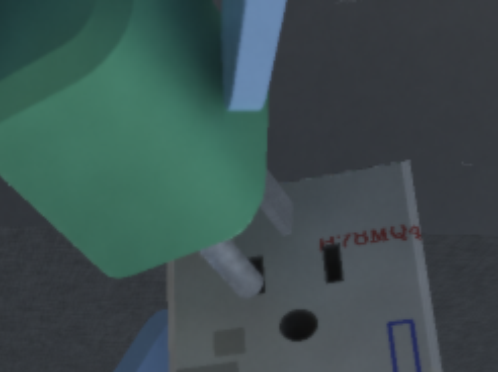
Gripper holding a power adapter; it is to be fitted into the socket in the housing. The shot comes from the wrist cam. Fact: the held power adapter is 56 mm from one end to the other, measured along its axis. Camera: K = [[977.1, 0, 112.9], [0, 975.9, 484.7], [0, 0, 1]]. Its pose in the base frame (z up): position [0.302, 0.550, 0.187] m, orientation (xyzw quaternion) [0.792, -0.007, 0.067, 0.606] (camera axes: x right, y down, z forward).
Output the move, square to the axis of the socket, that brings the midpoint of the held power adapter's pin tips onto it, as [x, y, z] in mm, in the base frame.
[5.1, 2.8, 5.3]

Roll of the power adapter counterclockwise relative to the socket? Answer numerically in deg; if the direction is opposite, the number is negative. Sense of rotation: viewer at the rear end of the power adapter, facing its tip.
-4

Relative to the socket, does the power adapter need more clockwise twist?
No.

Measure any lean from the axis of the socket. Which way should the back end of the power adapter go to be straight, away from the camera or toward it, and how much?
Toward the camera, 7 degrees.

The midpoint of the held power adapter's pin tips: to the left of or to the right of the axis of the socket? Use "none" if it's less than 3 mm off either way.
left

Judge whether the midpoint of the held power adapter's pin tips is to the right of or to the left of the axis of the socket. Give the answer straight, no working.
left

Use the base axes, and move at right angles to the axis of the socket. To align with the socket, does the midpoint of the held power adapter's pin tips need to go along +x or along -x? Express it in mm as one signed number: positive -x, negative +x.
-5.1

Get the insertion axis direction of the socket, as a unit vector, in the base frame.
[0.31, -0.93, 0.19]

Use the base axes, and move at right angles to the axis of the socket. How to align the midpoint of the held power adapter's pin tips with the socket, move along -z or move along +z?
+z

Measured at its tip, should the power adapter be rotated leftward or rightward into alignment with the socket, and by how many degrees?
Leftward, 20°

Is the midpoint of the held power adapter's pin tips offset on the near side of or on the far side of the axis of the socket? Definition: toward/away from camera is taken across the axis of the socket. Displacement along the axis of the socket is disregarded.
far side

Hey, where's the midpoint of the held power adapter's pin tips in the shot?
[253, 258]

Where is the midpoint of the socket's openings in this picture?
[295, 294]

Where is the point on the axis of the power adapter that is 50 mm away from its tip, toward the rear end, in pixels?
[62, 35]

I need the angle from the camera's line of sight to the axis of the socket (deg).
35 degrees

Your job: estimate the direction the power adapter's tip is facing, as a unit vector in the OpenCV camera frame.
[0.58, 0.40, 0.71]

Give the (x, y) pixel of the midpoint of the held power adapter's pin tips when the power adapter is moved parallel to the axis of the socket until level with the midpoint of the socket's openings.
[257, 275]
